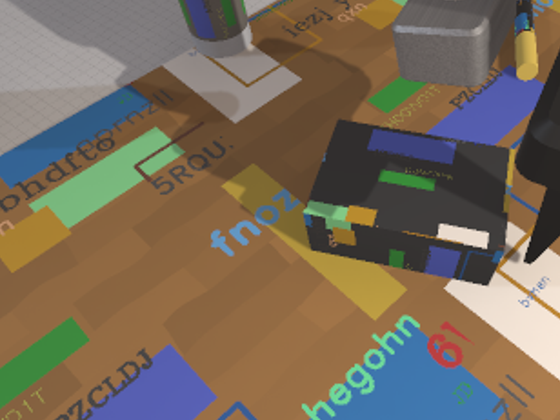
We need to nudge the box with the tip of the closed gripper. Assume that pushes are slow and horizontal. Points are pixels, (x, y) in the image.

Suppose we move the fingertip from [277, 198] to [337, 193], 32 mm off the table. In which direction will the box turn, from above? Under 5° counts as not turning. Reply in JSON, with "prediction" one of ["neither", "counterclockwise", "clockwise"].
{"prediction": "neither"}

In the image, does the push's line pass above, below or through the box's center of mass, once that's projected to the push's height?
Through it

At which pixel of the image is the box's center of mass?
[411, 200]
